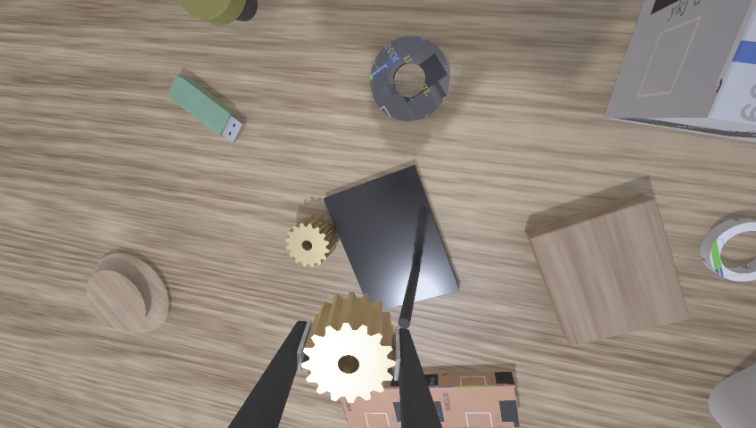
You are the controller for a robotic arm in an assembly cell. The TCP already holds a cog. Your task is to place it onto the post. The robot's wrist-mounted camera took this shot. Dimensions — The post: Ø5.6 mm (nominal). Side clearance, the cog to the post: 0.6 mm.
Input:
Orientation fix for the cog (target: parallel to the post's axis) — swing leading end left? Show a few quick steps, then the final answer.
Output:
Leading end at (353, 327)
10 mm back along its center line: (351, 344)
If it were straight, that would be at (345, 344)
The difference has a component of 5.1 px right
At about 2.95 px/mm, that's 5.1 / 2.95 = 1.7 mm
Its rear end leans asin(1.7 / 10) = 10° that way, so its leading end points left
=> No
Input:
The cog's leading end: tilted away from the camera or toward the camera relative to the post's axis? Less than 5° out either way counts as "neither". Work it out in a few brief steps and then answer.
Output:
If it were straight, the cog would be seen about 37° from end-on
It's seen about 34° from end-on
Its rear end leans 37 - 34 = 3° toward the camera, so its leading end points away from the camera
=> neither
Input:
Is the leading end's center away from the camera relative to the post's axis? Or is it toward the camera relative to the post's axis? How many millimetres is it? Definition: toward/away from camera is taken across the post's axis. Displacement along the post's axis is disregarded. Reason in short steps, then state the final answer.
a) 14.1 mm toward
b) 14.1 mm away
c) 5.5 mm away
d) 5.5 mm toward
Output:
Leading end at (353, 327), post at (403, 323)
Gap along the axis ≈ 34.2 mm
Pushed straight on, it lands at (372, 284)
Its miss has a component of 26.6 px toward the camera
Scale that way ≈ 1.89 px/mm
Offset = 26.6 / 1.89 = 14.1 mm
=> a
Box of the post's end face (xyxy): [398, 318, 409, 328]
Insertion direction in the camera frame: [0.19, -0.26, 0.95]
